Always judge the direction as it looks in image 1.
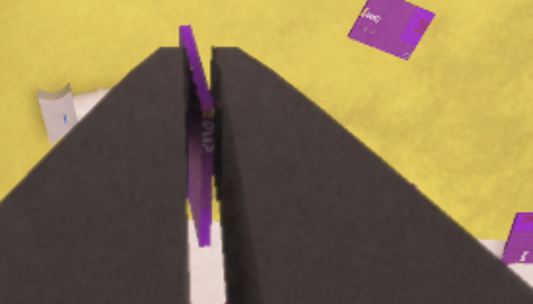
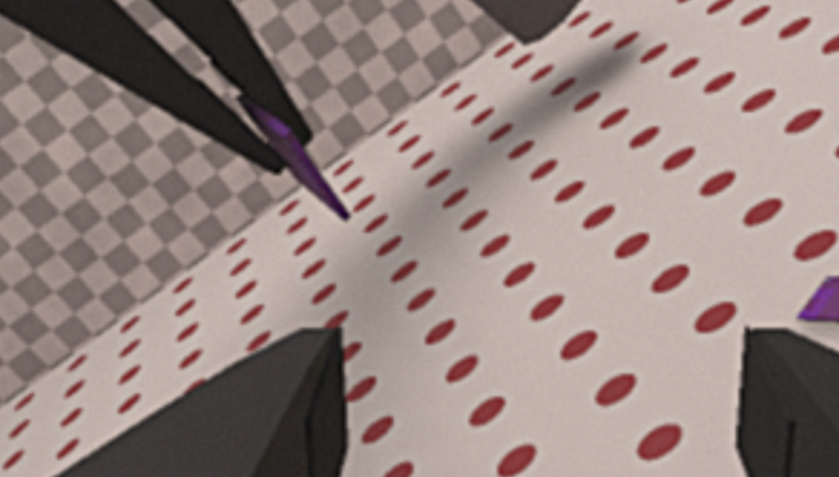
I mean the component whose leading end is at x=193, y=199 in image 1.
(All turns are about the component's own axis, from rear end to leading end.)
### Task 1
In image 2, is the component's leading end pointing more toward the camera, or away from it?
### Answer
Toward
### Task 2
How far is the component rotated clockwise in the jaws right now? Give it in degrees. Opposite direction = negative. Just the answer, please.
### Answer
-9
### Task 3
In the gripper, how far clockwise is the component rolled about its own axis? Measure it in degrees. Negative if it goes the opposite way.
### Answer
-9
